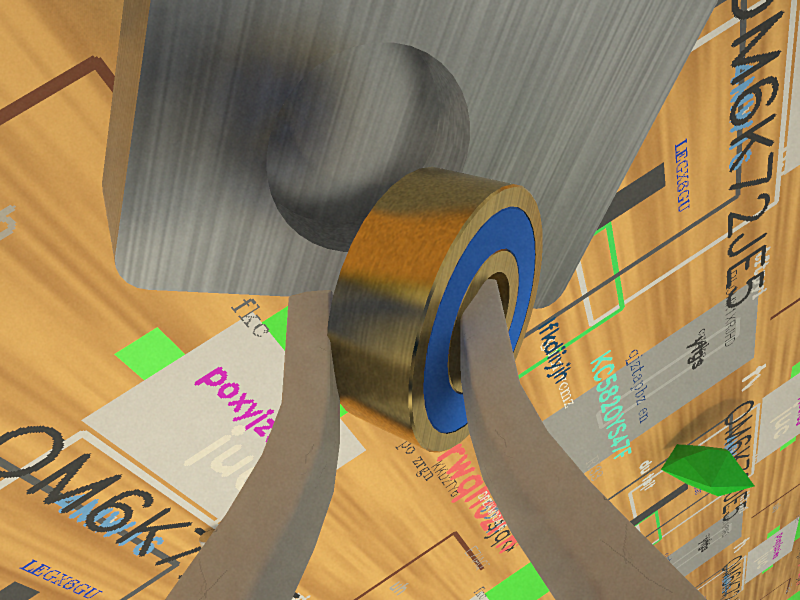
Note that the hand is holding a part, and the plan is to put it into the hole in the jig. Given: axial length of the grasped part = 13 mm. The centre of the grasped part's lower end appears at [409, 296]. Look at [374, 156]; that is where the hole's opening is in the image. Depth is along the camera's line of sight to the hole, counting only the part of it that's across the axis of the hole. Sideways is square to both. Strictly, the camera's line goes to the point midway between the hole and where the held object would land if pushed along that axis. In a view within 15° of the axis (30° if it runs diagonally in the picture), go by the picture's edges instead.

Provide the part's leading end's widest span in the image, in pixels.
261 px
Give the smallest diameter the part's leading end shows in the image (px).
125 px
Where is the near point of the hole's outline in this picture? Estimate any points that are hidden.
[307, 74]
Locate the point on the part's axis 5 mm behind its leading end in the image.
[438, 306]
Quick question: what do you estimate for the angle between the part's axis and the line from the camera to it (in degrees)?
62°
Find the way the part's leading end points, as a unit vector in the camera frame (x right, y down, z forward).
[-0.82, -0.28, 0.49]
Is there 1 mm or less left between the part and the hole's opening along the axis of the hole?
No
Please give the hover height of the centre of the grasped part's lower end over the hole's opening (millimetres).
29.5 mm
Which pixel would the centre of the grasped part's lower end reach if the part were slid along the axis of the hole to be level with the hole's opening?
[340, 206]
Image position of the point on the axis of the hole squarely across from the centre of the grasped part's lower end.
[454, 237]
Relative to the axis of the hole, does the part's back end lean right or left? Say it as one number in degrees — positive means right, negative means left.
28
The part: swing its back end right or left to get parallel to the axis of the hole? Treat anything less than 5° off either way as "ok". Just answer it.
Left
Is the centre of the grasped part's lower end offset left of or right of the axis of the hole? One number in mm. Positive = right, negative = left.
-10.5
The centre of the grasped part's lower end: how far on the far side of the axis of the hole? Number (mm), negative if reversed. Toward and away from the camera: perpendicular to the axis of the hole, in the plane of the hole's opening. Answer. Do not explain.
3.0
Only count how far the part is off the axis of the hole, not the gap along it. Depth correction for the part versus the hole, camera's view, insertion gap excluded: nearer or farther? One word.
nearer
